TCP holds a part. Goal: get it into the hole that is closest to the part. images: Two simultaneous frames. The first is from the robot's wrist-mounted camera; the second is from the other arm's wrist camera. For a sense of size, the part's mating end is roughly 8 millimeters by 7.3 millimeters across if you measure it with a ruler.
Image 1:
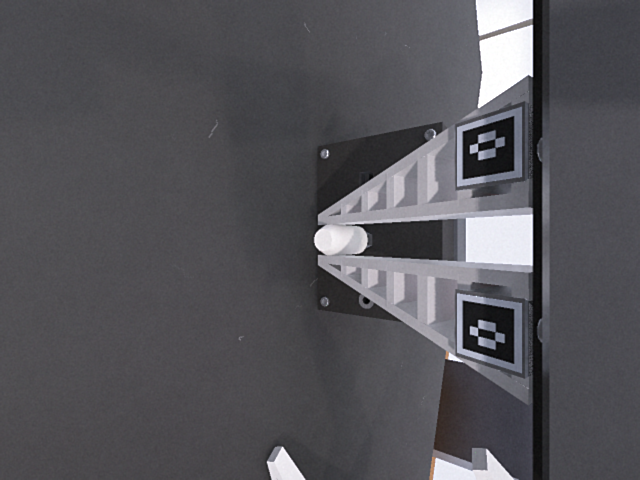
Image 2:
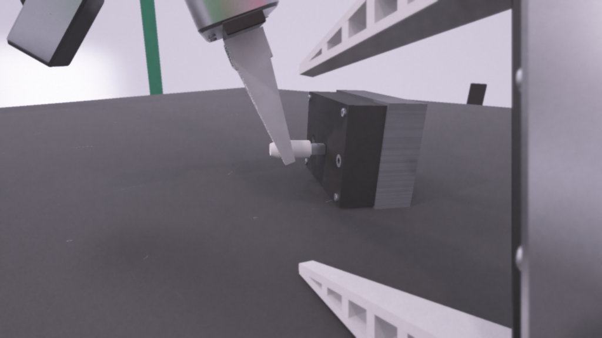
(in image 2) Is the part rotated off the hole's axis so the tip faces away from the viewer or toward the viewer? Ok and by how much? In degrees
0°
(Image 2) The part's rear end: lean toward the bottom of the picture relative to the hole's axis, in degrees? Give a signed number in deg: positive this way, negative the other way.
0
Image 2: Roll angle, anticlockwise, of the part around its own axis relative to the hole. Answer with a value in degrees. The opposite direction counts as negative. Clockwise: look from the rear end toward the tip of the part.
0
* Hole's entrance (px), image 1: [366, 239]
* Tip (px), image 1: [366, 240]
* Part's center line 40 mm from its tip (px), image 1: [325, 240]
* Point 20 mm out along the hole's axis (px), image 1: [348, 239]
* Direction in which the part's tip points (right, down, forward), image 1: [0.55, 0.00, 0.83]
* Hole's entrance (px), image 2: [324, 148]
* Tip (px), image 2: [324, 148]
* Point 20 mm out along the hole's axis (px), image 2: [299, 149]
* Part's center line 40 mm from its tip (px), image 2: [273, 149]
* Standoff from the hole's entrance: 0 mm
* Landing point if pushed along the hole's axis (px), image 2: [324, 148]
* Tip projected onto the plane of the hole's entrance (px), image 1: [366, 240]
